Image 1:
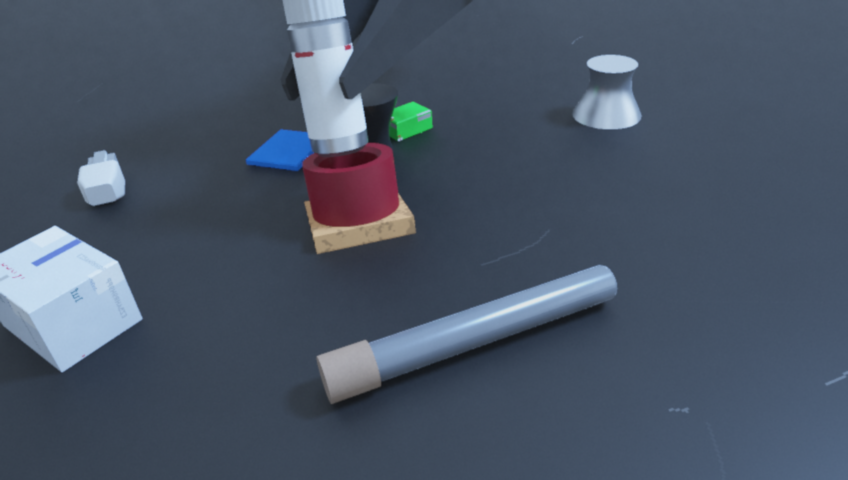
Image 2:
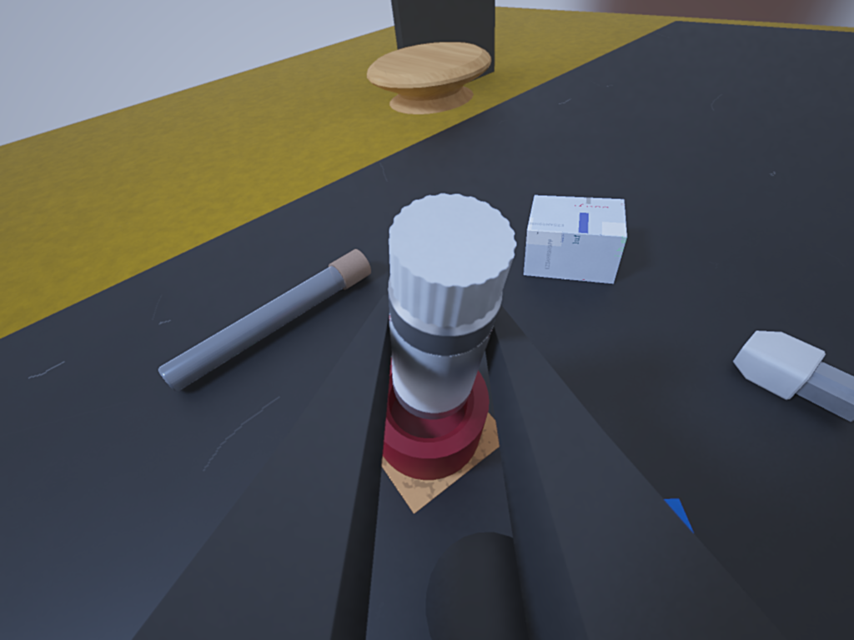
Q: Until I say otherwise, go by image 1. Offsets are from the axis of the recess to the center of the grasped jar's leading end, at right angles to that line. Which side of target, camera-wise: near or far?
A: Near.
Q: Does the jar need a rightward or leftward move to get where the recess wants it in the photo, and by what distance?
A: Rightward, 2.2 mm
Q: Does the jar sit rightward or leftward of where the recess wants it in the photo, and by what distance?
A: Leftward, 2.2 mm
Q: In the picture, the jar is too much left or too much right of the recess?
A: Too much left
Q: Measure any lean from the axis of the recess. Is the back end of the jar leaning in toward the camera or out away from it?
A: away
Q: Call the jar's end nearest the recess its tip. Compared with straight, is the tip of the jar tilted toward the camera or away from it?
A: The tip is tilted 4° toward the camera.
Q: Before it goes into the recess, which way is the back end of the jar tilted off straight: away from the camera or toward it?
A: The back end is tilted 4° away from the camera.
